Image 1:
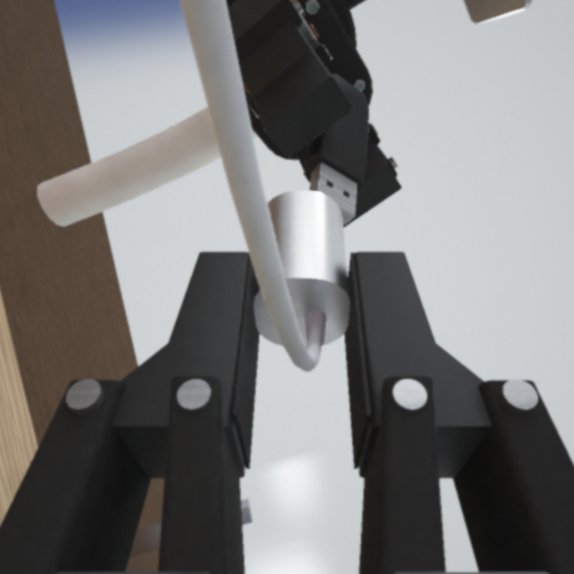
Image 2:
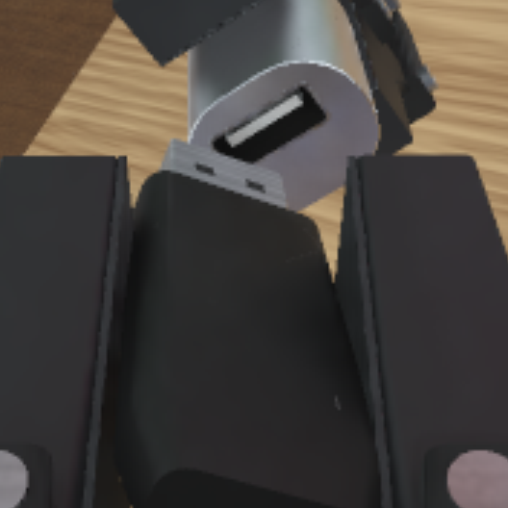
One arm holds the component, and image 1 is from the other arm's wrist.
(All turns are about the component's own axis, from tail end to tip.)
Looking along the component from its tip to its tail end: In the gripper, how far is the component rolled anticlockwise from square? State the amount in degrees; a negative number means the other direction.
21
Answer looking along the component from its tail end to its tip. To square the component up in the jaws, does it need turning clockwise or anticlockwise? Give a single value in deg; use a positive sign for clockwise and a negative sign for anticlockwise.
-21
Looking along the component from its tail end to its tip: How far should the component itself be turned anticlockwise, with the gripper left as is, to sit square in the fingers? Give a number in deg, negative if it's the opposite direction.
21
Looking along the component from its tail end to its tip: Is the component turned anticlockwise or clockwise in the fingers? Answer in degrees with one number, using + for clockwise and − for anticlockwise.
21
